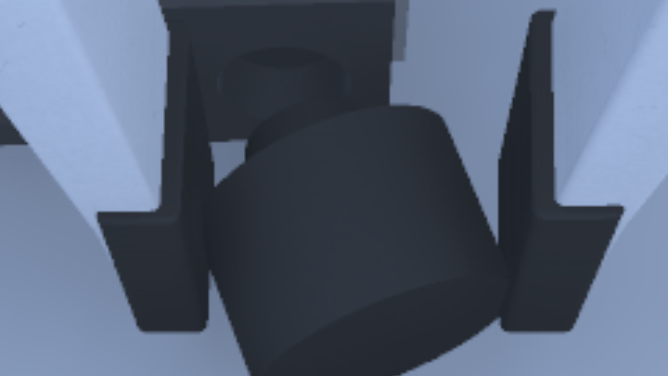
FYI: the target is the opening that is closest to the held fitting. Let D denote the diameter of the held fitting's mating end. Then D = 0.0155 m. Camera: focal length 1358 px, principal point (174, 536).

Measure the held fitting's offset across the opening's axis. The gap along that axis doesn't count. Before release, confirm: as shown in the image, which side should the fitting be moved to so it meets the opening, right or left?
Left
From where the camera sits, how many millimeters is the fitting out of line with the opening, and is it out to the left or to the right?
2.3 mm, to the right
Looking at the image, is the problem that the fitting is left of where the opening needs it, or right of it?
It's right of it.
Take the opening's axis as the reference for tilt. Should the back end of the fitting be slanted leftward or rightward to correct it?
It should be slanted leftward.
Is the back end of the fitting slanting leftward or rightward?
It slants rightward.
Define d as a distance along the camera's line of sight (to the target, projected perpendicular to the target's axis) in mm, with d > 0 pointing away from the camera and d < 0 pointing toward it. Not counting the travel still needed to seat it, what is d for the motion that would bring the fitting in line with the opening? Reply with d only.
-1.6
